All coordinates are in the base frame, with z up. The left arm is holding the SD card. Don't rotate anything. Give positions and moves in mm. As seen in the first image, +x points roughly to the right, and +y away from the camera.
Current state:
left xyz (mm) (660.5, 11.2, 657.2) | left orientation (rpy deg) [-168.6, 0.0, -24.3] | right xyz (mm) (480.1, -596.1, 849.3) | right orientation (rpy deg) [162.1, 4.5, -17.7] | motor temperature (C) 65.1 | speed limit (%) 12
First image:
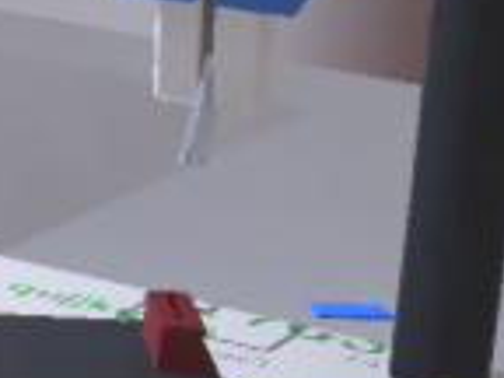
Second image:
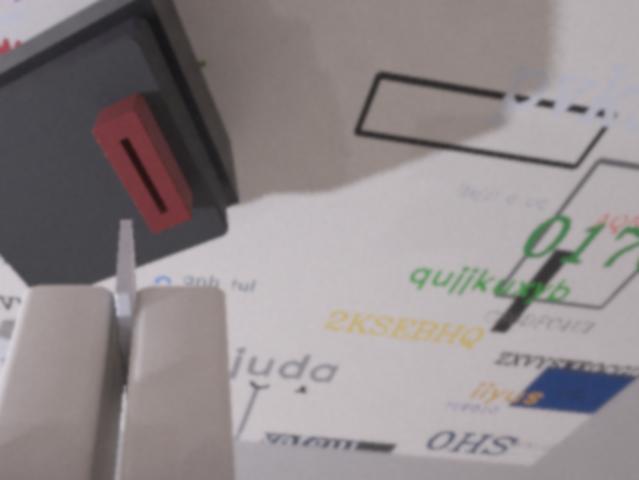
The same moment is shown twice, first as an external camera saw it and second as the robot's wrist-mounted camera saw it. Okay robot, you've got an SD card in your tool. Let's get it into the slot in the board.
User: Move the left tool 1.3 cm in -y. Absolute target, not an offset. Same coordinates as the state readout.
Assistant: (660.5, -1.8, 657.2)
